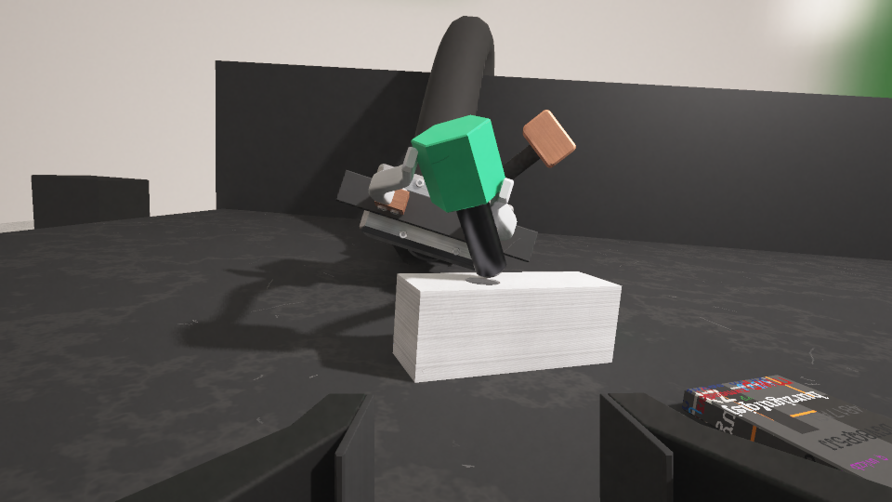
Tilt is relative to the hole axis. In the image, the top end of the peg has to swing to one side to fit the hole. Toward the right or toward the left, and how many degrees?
Toward the right, 19°

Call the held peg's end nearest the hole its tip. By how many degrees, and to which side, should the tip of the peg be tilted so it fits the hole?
19° to the left

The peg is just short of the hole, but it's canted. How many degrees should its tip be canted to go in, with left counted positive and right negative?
+19°

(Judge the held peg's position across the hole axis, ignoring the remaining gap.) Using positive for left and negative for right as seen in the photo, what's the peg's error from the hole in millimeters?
-3.5 mm

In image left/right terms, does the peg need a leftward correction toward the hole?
Yes

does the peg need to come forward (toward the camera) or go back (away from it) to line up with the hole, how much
forward, 4.6 mm

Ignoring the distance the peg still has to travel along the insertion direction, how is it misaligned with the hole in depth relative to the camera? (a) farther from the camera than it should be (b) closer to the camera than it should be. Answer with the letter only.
a

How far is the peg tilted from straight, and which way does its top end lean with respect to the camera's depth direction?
22 degrees, top end toward the camera

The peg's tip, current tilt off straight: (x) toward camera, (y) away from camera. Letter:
y

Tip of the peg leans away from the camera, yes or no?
Yes
